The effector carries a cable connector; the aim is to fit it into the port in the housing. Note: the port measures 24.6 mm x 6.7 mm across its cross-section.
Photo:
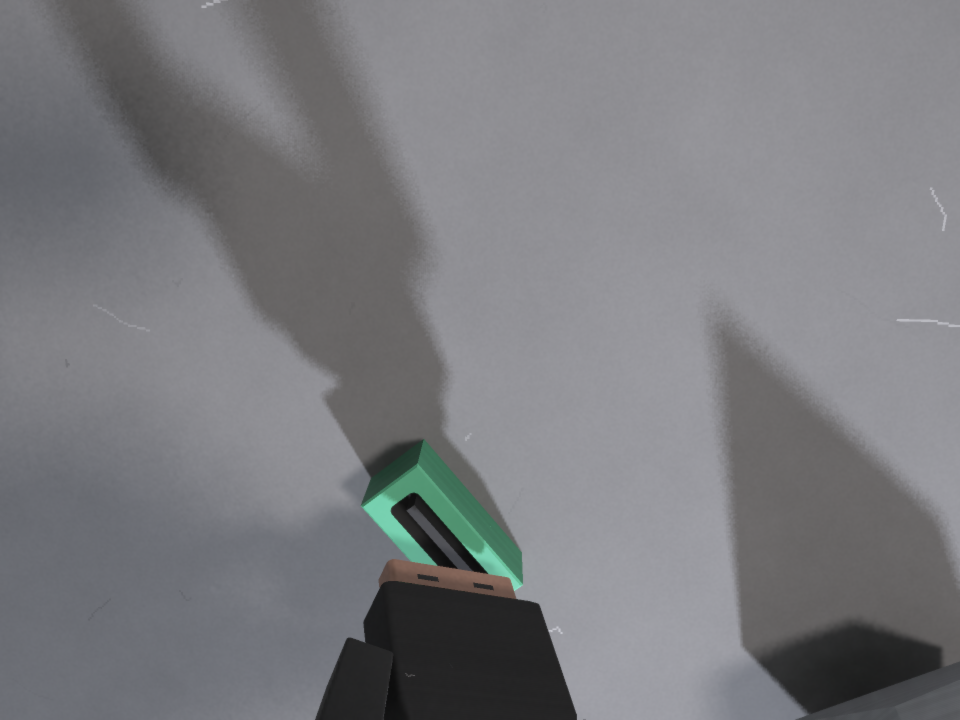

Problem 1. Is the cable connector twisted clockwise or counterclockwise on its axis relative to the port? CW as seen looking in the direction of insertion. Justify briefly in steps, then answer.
Across its leading end, its midline runs from (382, 569) to (505, 589)
Matched to the port, that would run from (402, 546) to (485, 610)
So it's rolled about 29° counterclockwise
Answer: counterclockwise

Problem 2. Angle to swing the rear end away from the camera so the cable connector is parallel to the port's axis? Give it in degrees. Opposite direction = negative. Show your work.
Leading end at (445, 579)
20 mm back along its center line: (466, 673)
If it were straight, that would be at (437, 647)
The difference has a component of 26.5 px farther from the camera
At about 5.44 px/mm, that's 26.5 / 5.44 = 4.9 mm
Its rear end leans asin(4.9 / 20) = 14° that way, so its leading end points closer to the camera
Answer: -14

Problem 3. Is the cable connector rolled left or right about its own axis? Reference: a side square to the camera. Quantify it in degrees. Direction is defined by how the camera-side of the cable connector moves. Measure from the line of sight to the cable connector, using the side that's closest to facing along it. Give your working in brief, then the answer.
Across its leading end, its midline runs from (382, 569) to (505, 589)
Square to the camera, that would run from (379, 596) to (511, 563)
So it's rolled about 31° right
Answer: right, 31°

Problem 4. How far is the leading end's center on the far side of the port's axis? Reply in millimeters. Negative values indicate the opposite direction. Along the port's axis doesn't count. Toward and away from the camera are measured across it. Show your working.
Leading end at (445, 579), port at (442, 546)
Gap along the axis ≈ 9.0 mm
Pushed straight in, it lands at (449, 554)
Its miss has a component of 7.0 px farther from the camera
Scale that way ≈ 4.71 px/mm
Offset = 7.0 / 4.71 = 1.5 mm
Answer: 1.5

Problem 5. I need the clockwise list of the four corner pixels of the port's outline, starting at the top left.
(387, 509), (414, 489), (496, 582), (469, 601)

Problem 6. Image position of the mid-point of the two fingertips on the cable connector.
(477, 711)

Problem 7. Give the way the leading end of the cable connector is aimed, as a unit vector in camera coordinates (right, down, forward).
[-0.20, -0.52, 0.83]

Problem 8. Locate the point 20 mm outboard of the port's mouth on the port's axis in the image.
(434, 605)
